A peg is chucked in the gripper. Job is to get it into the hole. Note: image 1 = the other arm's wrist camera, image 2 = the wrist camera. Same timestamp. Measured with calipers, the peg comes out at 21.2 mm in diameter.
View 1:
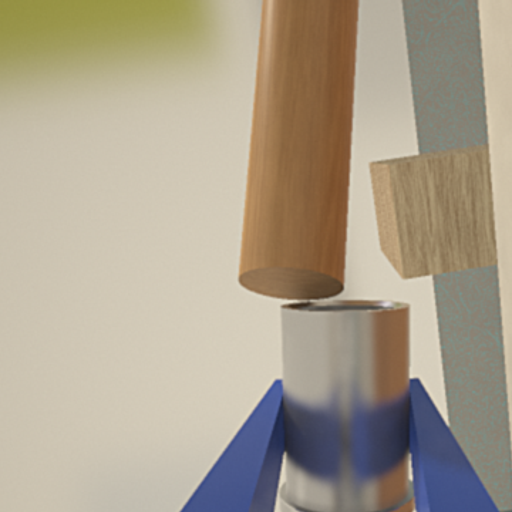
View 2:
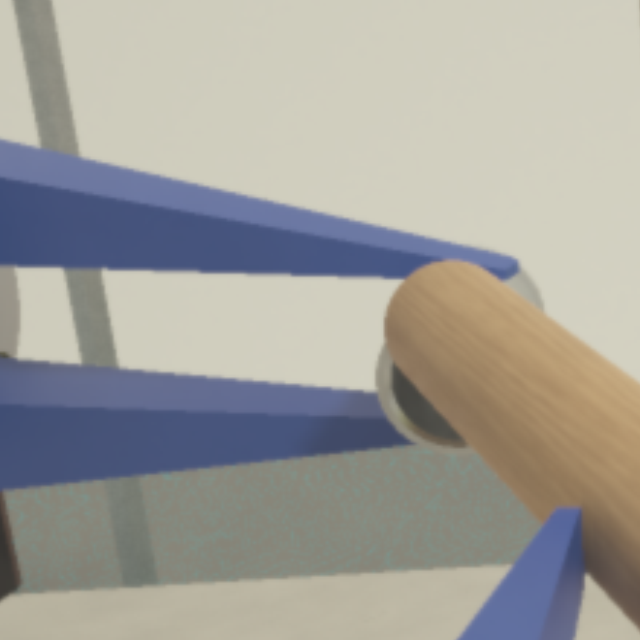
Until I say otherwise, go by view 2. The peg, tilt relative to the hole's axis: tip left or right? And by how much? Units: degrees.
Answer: left, 22°
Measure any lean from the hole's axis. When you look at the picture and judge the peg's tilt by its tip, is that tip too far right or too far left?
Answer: The tip is too far left.
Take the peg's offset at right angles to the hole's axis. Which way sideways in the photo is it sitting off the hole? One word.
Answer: left
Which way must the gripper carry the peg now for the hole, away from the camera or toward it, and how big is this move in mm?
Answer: Away from the camera, 10 mm.
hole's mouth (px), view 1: (345, 305)
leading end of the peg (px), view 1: (291, 285)
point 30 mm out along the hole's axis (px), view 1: (343, 150)
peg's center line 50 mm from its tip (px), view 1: (306, 65)
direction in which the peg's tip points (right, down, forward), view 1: [-0.04, 0.98, -0.20]
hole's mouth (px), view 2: (456, 381)
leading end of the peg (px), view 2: (449, 325)
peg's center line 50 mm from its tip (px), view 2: (569, 432)
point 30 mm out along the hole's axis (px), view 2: (442, 443)
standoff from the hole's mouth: 4 mm
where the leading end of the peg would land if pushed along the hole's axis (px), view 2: (451, 318)
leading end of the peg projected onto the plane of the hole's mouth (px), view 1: (292, 305)
